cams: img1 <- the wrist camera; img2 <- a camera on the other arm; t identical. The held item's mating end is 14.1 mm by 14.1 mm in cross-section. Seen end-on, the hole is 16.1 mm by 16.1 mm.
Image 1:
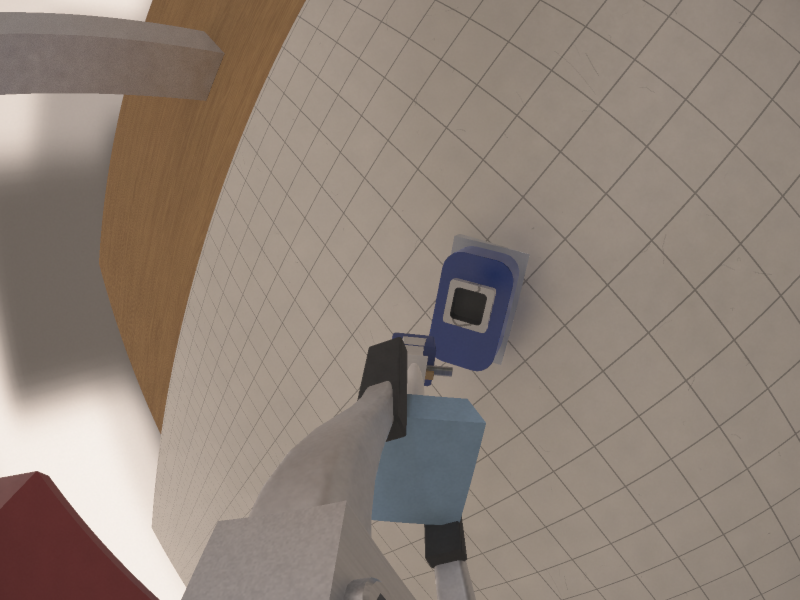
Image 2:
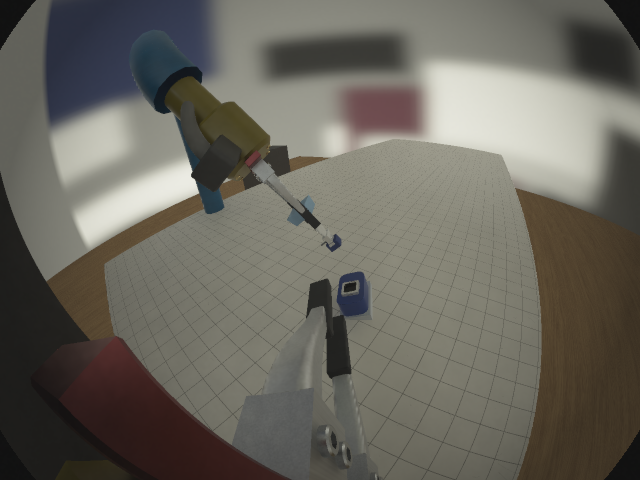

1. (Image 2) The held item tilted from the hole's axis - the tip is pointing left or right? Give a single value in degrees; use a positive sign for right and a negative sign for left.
21

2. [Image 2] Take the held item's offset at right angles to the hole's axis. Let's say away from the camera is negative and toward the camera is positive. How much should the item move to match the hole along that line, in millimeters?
-1.0 mm

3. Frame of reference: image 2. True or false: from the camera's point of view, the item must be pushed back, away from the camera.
True

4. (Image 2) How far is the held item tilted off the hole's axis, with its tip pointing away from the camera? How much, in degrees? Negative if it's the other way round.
-6

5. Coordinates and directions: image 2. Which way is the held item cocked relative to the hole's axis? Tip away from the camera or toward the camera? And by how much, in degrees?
Toward, 6°

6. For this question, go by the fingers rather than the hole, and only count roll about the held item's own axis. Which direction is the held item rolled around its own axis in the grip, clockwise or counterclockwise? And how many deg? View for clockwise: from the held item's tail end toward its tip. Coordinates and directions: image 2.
Clockwise, 26°
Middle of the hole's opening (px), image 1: (468,306)
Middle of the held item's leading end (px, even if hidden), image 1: (411,352)
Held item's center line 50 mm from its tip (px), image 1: (412,443)
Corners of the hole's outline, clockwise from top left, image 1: (455,286), (487,295), (480,326), (448,317)
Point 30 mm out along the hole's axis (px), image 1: (450,325)
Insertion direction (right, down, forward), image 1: [0.39, -0.24, 0.89]
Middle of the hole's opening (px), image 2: (350,287)
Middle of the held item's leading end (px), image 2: (336,245)
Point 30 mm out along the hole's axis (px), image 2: (342,269)
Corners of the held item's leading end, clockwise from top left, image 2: (332,245), (341,239), (341,245), (332,252)
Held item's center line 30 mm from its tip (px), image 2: (318,227)
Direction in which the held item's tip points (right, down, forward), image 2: [0.68, 0.67, 0.31]
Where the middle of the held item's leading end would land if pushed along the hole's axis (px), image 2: (352,286)
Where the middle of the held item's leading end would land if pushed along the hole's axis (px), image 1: (460,304)

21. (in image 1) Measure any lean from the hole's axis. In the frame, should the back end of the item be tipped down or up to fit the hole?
up

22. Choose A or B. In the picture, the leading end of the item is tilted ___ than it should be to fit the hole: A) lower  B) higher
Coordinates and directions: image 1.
B
